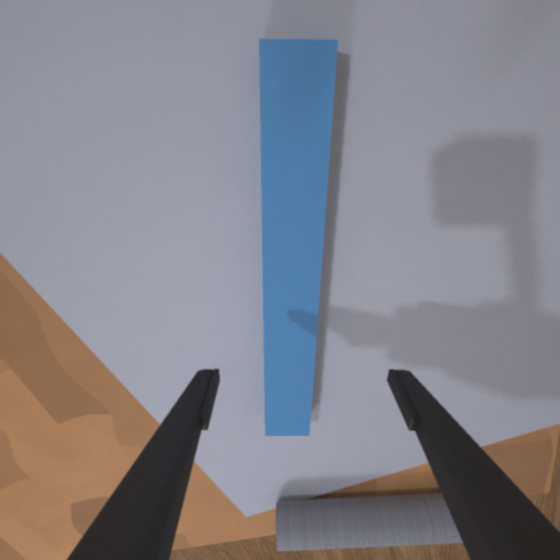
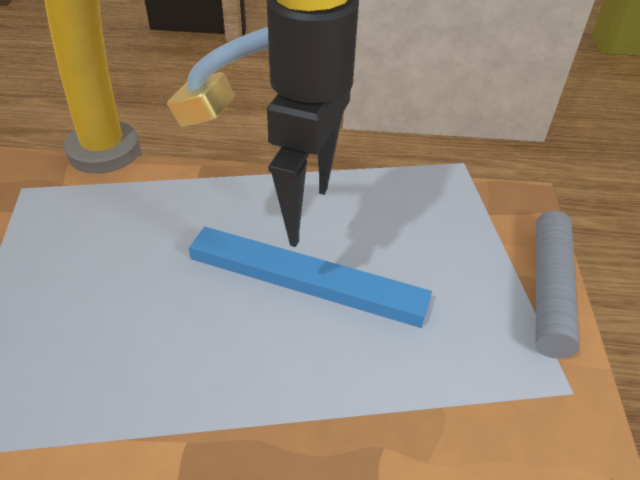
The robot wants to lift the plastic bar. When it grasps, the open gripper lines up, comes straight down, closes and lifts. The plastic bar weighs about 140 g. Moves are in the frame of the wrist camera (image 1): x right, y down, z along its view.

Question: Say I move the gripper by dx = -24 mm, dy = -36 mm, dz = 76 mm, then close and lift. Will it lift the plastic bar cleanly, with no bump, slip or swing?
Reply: No.

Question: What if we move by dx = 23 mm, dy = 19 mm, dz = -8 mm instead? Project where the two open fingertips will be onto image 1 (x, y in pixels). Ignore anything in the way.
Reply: (275, 429) and (453, 429)

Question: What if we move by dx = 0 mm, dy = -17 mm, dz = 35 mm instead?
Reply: (233, 320) and (363, 321)

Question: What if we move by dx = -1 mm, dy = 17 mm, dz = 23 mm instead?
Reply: (227, 394) and (368, 394)

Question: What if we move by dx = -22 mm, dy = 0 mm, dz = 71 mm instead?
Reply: (207, 339) and (313, 339)

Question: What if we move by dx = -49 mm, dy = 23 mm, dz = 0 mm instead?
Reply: (100, 430) and (267, 430)

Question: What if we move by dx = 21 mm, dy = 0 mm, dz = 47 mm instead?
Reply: (273, 348) and (394, 348)

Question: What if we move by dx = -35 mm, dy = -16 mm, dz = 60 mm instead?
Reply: (180, 316) and (293, 316)
